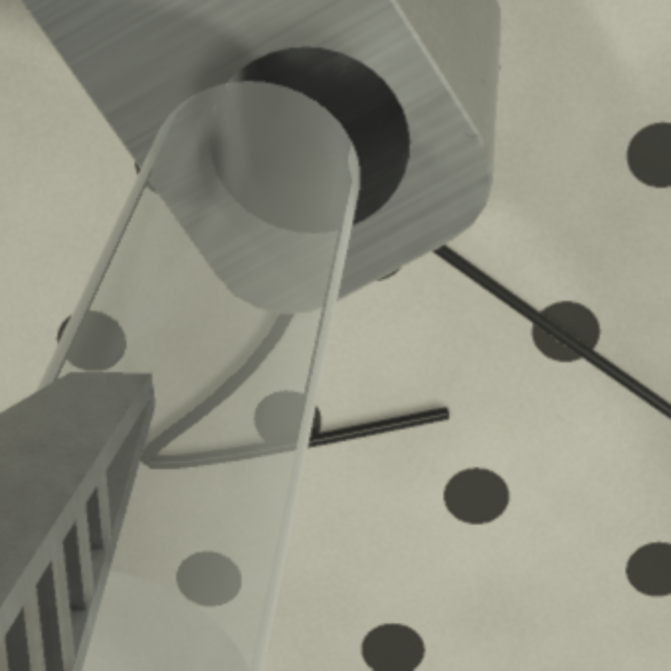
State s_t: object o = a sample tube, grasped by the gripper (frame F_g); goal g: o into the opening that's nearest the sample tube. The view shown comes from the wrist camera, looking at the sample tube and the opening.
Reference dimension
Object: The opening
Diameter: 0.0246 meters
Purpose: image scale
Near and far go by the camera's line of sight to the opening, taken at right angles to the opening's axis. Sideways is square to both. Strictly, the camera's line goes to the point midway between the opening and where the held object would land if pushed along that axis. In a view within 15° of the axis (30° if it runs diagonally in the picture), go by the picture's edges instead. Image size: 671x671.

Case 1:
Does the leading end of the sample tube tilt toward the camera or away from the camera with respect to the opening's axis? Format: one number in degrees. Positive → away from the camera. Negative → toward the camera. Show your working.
If it were straight, the sample tube would be seen about 26° from end-on
It's seen about 33° from end-on
Its back end leans 33 - 26 = 7° away from the camera, so its leading end points toward the camera
So: -7
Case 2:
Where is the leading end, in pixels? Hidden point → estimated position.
(257, 168)
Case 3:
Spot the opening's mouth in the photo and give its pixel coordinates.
(309, 141)
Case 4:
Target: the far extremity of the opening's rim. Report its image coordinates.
(274, 226)
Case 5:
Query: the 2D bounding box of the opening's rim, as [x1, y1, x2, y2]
[208, 47, 409, 232]
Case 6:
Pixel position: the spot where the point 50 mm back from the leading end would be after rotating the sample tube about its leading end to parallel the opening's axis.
(146, 419)
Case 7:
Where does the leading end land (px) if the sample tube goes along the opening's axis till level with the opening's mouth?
(269, 140)
